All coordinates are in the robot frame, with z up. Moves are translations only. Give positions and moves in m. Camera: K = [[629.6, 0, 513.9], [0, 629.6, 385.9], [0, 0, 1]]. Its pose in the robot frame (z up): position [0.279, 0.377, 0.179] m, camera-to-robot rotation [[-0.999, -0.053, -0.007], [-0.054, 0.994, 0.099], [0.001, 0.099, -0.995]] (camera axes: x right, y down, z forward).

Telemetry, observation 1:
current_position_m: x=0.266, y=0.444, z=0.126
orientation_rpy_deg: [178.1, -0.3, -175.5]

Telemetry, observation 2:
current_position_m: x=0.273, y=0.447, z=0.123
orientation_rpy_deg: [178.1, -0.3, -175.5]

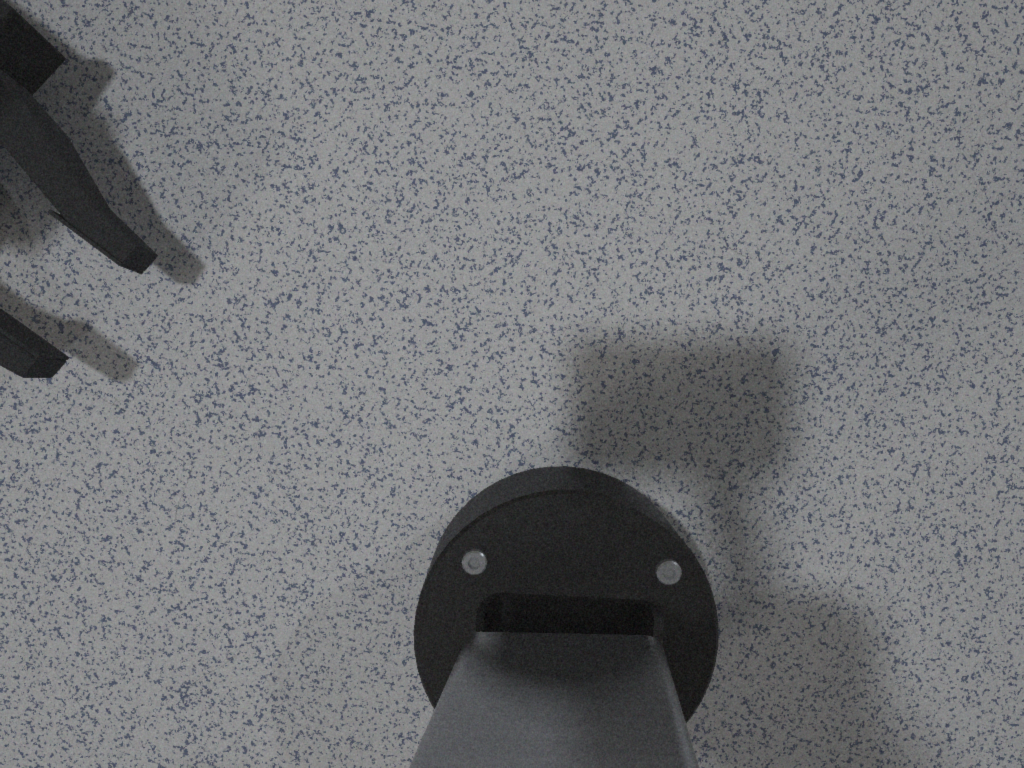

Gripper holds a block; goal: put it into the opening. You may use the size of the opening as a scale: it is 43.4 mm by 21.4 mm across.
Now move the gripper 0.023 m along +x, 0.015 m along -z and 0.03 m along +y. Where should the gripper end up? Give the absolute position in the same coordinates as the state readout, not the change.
x=0.296, y=0.477, z=0.108

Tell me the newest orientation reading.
[178.1, -0.3, -175.5]

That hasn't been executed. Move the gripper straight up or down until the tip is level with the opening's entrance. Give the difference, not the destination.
x=0.000, y=0.000, z=-0.025

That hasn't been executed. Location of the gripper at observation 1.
x=0.266, y=0.444, z=0.126
